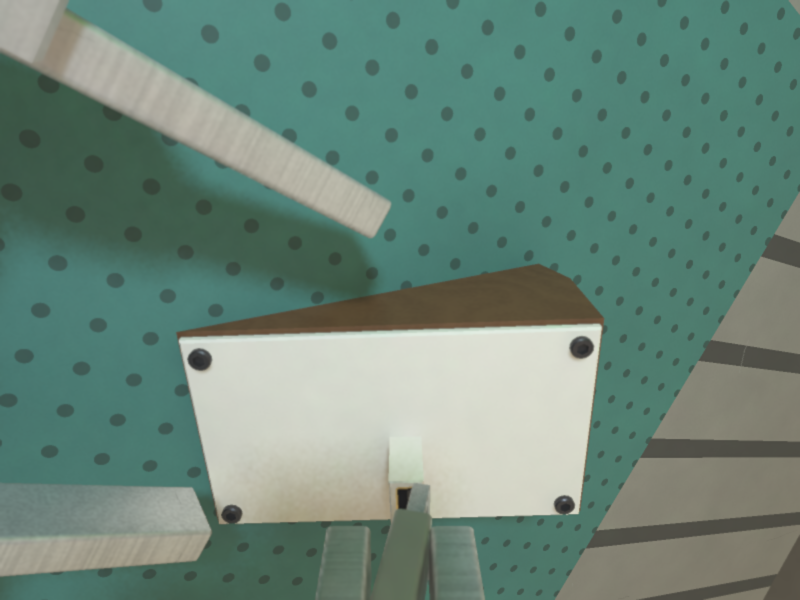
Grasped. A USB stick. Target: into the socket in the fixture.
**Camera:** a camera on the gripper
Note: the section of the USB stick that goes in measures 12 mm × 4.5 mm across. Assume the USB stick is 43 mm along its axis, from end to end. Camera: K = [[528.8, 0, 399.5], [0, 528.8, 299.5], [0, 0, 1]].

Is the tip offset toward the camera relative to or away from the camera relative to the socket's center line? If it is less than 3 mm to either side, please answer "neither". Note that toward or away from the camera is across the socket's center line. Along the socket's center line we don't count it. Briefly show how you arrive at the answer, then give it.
Tip at [421, 501], socket at [407, 506]
Gap along the axis ≈ 6.8 mm
Pushed straight in, it lands at [420, 482]
Its miss has a component of 23.2 px toward the camera
Scale that way ≈ 2.86 px/mm
Offset = 23.2 / 2.86 = 8.1 mm
Answer: Toward
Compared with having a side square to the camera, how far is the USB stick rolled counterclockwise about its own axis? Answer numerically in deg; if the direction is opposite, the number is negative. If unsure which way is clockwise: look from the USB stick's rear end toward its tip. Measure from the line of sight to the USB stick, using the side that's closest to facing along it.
+9
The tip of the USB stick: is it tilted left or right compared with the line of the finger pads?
Right
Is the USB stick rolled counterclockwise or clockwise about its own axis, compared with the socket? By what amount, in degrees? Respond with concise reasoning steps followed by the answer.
Across its tip, its midline runs from [413, 499] to [430, 502]
Matched to the socket, that would run from [413, 500] to [430, 502]
So it's rolled about 2° clockwise
Answer: 2° clockwise
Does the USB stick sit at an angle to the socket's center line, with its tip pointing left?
No
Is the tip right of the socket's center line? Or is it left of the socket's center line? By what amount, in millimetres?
3.9 mm right
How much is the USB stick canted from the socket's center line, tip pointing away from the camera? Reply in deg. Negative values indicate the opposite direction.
-1
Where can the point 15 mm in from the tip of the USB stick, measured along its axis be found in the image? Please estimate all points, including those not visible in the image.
[410, 548]
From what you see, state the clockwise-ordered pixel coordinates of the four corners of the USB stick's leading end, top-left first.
[413, 481], [430, 484], [429, 519], [412, 517]
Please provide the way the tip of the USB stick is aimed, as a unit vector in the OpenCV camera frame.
[0.20, -0.40, 0.89]
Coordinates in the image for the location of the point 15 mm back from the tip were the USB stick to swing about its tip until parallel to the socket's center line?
[424, 548]
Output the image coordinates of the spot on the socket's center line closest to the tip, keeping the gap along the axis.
[407, 525]
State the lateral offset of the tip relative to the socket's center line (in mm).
9.0
